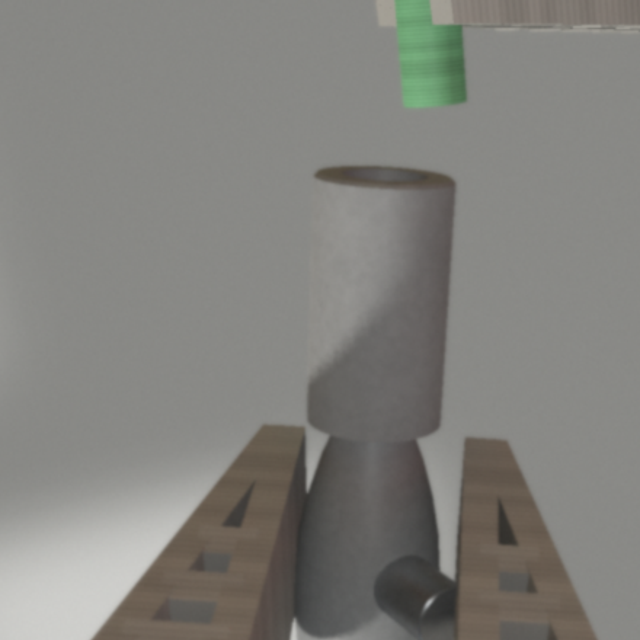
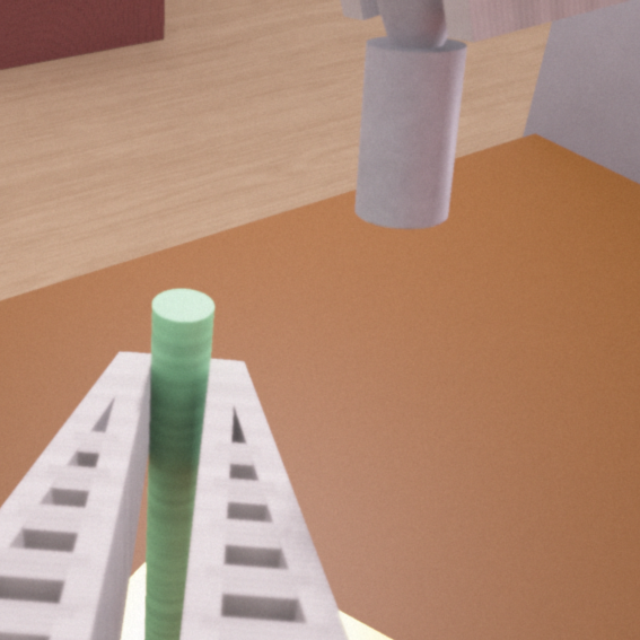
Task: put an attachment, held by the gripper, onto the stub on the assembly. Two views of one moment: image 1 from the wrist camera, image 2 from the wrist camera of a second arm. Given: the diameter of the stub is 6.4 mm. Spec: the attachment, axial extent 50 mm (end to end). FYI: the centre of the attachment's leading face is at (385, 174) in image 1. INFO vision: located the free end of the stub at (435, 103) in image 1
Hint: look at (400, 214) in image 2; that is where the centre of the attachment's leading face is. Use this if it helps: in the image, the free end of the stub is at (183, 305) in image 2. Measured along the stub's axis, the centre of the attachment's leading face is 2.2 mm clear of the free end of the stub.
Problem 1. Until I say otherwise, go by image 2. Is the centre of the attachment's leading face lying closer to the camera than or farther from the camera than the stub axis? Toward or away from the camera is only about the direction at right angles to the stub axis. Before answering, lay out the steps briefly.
Image 2: leading end at (400, 214), stub at (183, 305)
Image 1: leading end at (385, 174), stub at (435, 103)
Let g be the gap along the axis, d the offset away from image 2's camera, and s the offset to the right in image 2
s ≈ 22.7 mm
In image 2 it looks 12.1 mm out along the axis: 0.85 g + 0.52 d - 0.07 s = 12.1
In image 1 it looks -4.3 mm across the axis (right is positive): -0.8 d + 0.6 s = -4.3
Solving: g = 2.4 mm, d = 22.4 mm
Final answer: Farther
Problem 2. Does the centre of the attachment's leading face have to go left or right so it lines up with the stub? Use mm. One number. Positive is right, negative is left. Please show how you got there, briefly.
Leading end at (400, 214), stub at (183, 305)
Gap along the axis ≈ 2.2 mm
Pushed straight on, it lands at (397, 231)
Its miss has a component of 202.6 px right
Scale that way ≈ 8.93 px/mm
Offset = 202.6 / 8.93 = 22.7 mm
Final answer: -22.7
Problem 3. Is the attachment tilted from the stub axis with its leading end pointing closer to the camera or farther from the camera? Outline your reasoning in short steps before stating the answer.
Leading end at (400, 214)
20 mm back along its center line: (416, 42)
If it were straight, that would be at (431, 48)
The difference has a component of 6.4 px farther from the camera
At about 2.7 px/mm, that's 6.4 / 2.7 = 2.4 mm
Its rear end leans asin(2.4 / 20) = 7° that way, so its leading end points closer to the camera
Final answer: Closer
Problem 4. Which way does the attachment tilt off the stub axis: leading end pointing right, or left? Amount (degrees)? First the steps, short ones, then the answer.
Leading end at (400, 214)
20 mm back along its center line: (416, 42)
If it were straight, that would be at (431, 48)
The difference has a component of 13.7 px left
At about 9.22 px/mm, that's 13.7 / 9.22 = 1.5 mm
Its rear end leans asin(1.5 / 20) = 4° that way, so its leading end points right
Final answer: Right, 4°
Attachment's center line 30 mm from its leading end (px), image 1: (368, 533)
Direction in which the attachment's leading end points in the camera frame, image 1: [0.06, -0.94, -0.33]
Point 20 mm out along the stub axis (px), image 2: (192, 119)
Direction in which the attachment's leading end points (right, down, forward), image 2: [-0.01, 0.90, 0.45]
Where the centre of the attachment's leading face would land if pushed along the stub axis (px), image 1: (382, 145)
